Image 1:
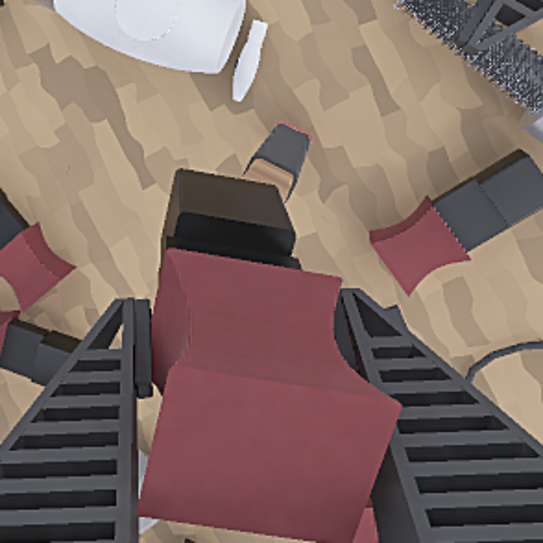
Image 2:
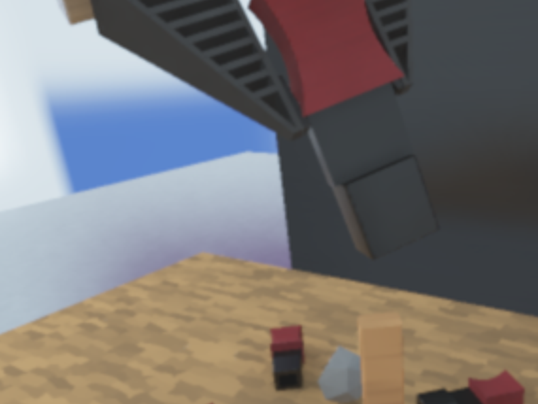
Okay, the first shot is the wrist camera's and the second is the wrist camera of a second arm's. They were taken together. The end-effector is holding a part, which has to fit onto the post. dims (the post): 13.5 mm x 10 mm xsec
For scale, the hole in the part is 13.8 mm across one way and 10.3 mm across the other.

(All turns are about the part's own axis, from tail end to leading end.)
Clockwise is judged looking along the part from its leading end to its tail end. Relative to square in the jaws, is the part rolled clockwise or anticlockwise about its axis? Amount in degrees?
13.6° anticlockwise
